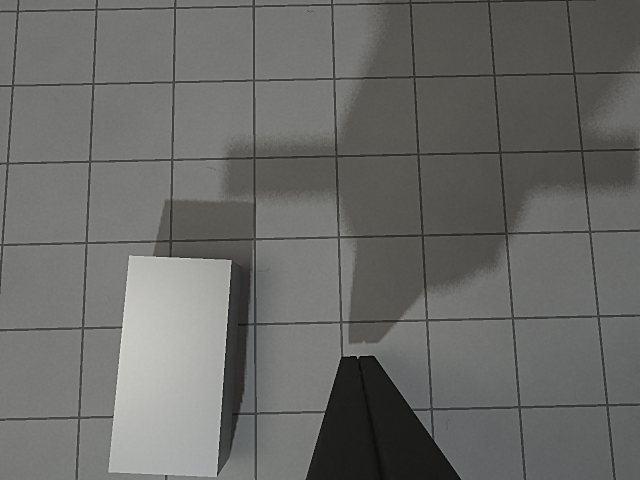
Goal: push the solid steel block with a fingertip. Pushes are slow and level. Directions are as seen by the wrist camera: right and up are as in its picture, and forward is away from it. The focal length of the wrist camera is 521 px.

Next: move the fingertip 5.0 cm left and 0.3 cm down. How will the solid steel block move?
It slides, and turns clockwise by about 25° (seen from above).

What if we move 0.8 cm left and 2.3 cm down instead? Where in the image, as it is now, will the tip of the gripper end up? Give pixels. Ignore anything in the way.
[329, 450]

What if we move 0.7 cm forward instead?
[356, 362]
